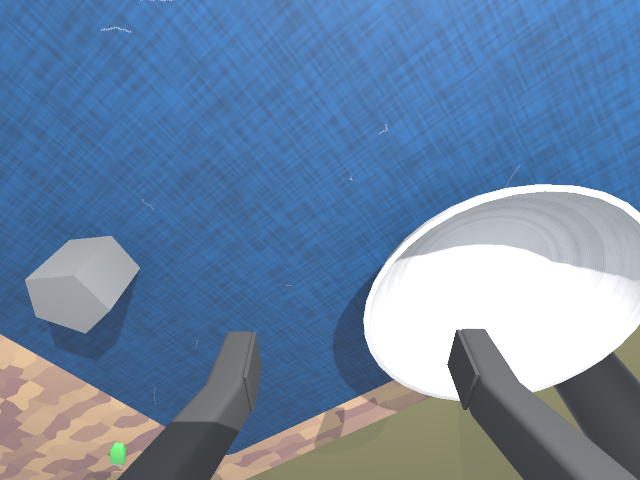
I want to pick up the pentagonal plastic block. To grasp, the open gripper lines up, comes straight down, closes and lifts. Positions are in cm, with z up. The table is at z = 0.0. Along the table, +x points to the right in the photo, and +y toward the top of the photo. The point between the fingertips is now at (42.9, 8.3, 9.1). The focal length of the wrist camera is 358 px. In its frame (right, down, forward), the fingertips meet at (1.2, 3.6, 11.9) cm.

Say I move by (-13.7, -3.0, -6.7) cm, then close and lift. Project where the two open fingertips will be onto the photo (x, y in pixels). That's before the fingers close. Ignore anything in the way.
(26, 289) and (145, 287)

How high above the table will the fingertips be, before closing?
2.5 cm

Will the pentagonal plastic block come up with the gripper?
Yes
